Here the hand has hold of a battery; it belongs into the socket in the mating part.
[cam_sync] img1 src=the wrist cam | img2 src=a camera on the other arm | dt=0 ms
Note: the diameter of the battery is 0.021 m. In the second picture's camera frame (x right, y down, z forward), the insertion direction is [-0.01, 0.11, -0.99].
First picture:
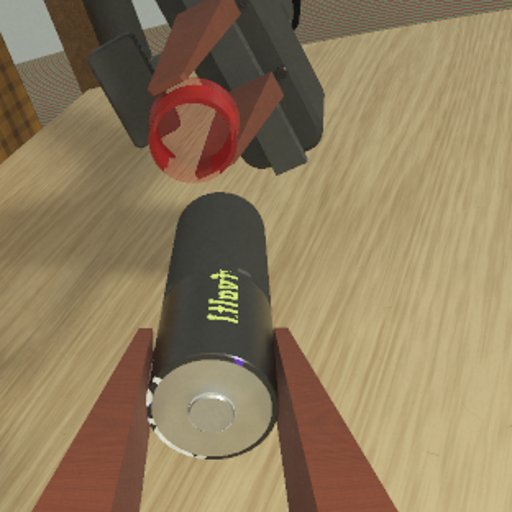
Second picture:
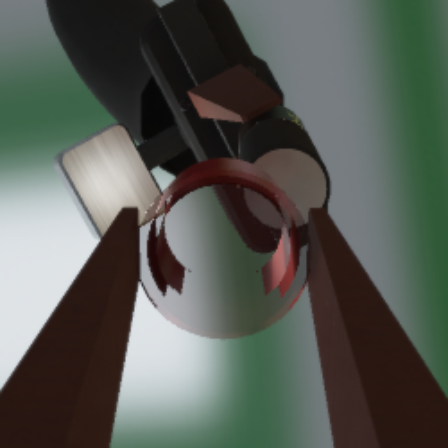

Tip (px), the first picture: [220, 233]
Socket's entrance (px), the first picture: [192, 141]
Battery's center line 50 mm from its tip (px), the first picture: [215, 344]
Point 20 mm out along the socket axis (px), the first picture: [191, 161]
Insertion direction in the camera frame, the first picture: [0.02, -0.36, 0.93]
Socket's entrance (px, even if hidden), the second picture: [223, 224]
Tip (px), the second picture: [285, 189]
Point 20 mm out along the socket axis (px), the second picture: [223, 202]
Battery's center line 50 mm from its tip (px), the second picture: [275, 149]
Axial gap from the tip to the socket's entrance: 39 mm
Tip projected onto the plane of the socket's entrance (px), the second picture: [300, 228]
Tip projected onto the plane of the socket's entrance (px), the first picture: [218, 182]
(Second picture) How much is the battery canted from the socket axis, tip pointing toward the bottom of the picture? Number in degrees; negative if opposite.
2
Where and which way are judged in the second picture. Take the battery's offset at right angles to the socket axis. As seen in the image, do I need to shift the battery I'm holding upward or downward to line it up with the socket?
upward
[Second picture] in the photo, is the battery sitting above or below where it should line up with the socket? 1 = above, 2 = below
2
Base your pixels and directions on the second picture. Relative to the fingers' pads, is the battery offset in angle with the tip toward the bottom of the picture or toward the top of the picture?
Down
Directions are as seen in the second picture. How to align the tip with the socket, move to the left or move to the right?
Left
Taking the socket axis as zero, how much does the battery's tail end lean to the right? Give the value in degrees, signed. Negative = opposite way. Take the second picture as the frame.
1
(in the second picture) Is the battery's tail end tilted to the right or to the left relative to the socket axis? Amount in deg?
Right, 1°
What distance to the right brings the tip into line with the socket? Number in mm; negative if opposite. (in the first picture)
-7
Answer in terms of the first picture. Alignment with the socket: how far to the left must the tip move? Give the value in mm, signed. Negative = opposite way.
7
